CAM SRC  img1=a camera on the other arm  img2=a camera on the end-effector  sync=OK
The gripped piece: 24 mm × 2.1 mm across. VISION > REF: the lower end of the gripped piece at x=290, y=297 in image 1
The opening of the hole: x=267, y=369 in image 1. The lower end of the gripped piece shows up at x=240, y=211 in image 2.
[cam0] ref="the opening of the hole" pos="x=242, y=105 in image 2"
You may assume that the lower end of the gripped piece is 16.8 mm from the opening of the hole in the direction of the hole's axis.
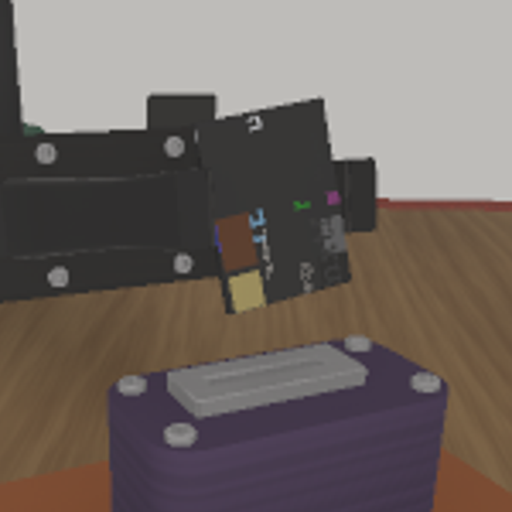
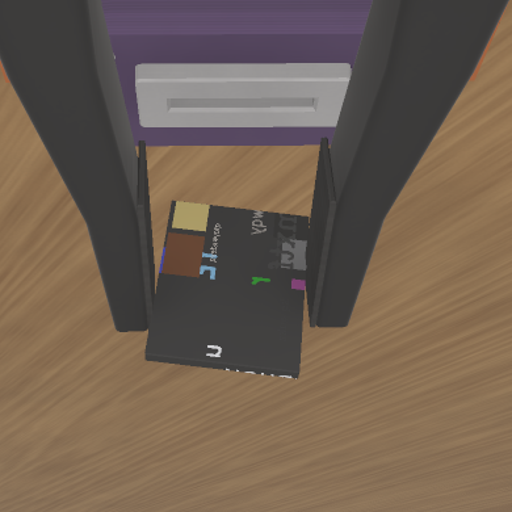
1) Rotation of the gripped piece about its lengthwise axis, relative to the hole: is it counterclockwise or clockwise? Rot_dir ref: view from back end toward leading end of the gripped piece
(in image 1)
clockwise
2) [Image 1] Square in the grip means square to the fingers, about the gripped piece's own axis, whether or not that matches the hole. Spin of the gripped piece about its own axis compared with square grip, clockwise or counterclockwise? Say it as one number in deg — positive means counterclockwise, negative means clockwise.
-3.0
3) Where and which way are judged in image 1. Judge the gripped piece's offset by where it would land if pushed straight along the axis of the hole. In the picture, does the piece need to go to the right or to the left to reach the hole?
It needs to go to the left.
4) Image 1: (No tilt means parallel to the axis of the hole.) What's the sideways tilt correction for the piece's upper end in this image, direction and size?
Right, 12.7°
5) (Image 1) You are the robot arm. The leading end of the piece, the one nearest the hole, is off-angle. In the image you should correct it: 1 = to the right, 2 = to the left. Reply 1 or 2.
2
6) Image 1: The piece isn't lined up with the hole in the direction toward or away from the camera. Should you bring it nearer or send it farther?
Farther
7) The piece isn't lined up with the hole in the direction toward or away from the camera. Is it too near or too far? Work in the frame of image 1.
Too near
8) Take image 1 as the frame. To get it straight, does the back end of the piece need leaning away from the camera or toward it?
Toward the camera
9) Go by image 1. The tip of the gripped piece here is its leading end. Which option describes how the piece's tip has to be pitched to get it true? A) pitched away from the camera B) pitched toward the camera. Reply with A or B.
A
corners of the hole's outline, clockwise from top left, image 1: x=204, y=377, x=318, y=356, x=327, y=361, x=212, y=383
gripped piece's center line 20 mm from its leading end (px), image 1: x=270, y=182
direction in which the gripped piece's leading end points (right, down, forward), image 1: [0.20, 0.95, 0.24]
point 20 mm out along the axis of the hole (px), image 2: x=244, y=207
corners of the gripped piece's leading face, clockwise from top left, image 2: x=171, y=199, x=309, y=215, x=307, y=223, x=171, y=207
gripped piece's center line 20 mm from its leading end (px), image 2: x=229, y=304
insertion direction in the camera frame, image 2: [-0.01, -0.93, 0.37]
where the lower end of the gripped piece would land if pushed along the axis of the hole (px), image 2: x=238, y=129
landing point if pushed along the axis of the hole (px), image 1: x=285, y=384
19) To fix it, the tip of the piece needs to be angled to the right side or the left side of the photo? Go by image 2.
It needs to be angled to the left side.
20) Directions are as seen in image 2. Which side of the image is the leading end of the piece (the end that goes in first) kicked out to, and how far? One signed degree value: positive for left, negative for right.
-6.0°
